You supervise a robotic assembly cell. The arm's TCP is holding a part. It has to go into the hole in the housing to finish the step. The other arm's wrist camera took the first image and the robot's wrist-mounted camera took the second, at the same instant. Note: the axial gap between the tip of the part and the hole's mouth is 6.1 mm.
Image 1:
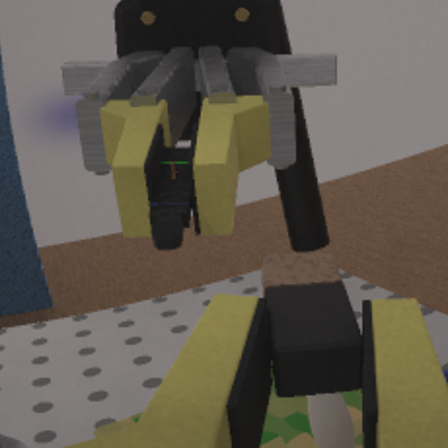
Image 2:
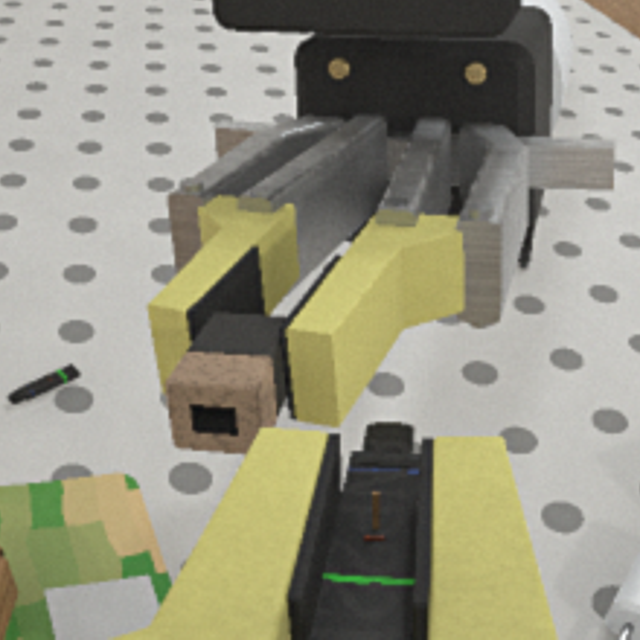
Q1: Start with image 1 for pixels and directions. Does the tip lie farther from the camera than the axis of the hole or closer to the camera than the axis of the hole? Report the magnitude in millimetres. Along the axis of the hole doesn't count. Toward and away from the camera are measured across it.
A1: 2.5 mm closer
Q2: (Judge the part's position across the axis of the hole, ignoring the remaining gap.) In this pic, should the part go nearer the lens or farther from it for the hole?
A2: Farther
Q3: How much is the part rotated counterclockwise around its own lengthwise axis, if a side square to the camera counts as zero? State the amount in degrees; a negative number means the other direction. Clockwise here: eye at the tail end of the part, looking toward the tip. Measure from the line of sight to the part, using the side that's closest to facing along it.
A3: -15
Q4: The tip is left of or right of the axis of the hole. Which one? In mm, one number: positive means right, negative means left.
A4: -22.7
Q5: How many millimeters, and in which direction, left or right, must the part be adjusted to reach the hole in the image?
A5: 22.7 mm, right
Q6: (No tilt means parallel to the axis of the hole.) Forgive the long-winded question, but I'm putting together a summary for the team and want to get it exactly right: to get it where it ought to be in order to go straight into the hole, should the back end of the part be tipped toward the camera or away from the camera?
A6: Away
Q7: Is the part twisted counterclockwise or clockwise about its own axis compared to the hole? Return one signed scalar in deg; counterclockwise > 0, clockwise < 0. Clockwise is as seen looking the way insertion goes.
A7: -2
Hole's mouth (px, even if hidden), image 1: [297, 276]
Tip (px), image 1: [165, 245]
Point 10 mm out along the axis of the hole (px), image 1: [291, 246]
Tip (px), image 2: [391, 429]
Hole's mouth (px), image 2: [213, 420]
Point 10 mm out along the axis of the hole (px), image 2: [192, 460]
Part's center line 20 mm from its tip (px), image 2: [378, 526]
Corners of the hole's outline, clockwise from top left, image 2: [189, 403], [235, 407], [238, 436], [192, 432]
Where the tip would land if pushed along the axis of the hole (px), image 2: [394, 404]
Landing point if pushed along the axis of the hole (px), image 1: [162, 264]
